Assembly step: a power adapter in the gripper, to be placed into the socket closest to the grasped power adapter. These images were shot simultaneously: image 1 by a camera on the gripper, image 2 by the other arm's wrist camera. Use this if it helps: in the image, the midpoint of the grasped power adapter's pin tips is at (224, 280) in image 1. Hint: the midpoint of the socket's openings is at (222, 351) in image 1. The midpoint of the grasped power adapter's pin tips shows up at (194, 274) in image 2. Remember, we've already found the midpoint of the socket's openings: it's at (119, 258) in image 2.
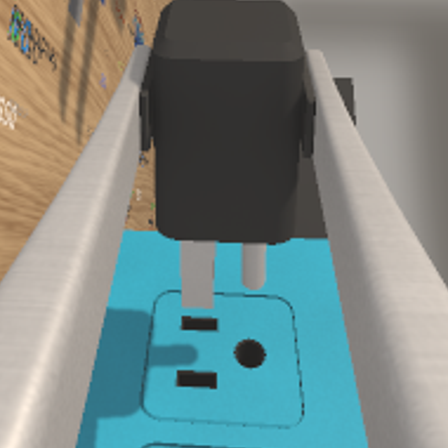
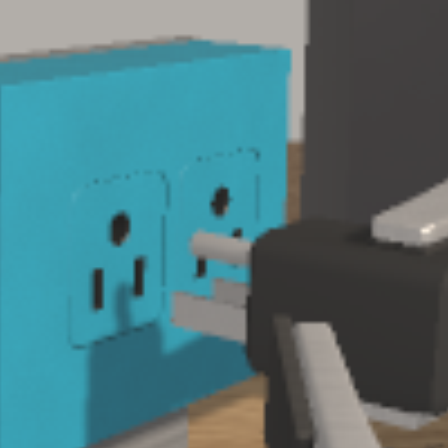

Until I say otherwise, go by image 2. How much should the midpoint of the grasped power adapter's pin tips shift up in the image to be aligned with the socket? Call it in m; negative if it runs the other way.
0.0000
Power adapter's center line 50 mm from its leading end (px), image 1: (227, 61)
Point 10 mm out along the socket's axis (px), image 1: (222, 314)
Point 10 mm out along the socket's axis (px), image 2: (160, 266)
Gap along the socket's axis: 0.0184 m
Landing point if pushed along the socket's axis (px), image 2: (117, 257)
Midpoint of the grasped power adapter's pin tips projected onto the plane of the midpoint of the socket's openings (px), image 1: (222, 350)
